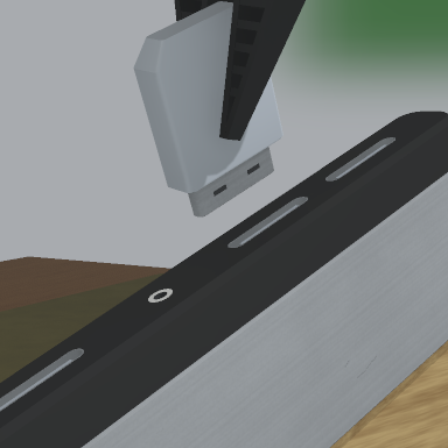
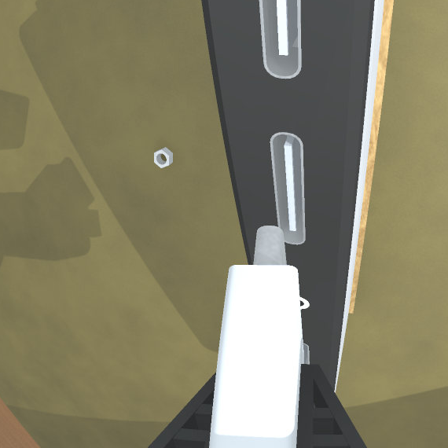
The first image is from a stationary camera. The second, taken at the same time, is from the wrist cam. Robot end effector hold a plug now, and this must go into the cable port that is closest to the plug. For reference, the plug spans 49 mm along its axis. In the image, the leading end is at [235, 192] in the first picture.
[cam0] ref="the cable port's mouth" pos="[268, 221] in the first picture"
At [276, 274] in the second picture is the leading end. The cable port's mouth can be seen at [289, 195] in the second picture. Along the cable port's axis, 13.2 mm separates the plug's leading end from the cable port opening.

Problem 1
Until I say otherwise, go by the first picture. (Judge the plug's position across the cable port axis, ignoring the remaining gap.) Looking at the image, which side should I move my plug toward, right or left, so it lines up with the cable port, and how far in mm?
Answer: Right, 6.0 mm
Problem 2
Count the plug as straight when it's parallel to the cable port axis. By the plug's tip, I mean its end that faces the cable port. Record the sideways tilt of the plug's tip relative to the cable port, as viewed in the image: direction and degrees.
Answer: Left, 6°
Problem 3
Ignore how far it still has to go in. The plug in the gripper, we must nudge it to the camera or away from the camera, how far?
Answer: Away from the camera, 4.3 mm.
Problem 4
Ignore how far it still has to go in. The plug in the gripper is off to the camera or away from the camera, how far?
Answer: To the camera, 4.3 mm.
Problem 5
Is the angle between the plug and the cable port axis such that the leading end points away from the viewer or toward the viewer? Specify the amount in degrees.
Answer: 8° away
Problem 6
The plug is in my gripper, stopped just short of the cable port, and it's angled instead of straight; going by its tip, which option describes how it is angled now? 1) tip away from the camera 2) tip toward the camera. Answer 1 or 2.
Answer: 1
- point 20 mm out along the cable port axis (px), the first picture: [245, 157]
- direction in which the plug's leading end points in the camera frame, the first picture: [0.17, 0.83, 0.53]
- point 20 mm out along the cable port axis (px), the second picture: [263, 284]
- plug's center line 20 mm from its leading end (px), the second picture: [270, 377]
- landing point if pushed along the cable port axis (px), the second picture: [291, 220]
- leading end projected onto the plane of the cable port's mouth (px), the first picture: [250, 234]
